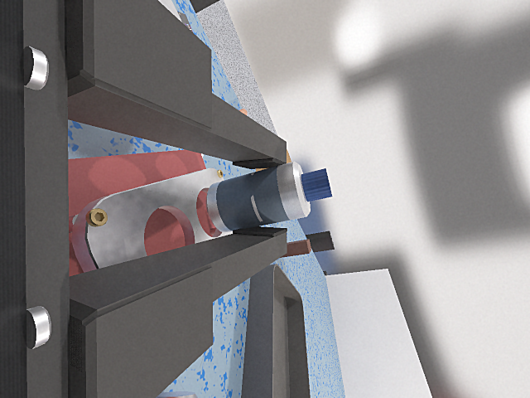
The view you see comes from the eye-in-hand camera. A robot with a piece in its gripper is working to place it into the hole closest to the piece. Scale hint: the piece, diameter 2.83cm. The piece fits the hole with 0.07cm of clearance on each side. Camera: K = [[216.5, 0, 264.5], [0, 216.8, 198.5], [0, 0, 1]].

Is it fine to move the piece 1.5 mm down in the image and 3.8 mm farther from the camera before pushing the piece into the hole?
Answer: Yes. It's already straight, so go ahead.
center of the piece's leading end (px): (218, 208)
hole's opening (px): (212, 212)
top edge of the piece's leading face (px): (213, 187)
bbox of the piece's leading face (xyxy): [205, 187, 229, 229]
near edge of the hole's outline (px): (197, 215)
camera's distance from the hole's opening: 13.1 cm
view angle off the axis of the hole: 59.2°
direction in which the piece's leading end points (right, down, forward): [-0.93, 0.22, 0.29]
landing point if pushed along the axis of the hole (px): (208, 210)
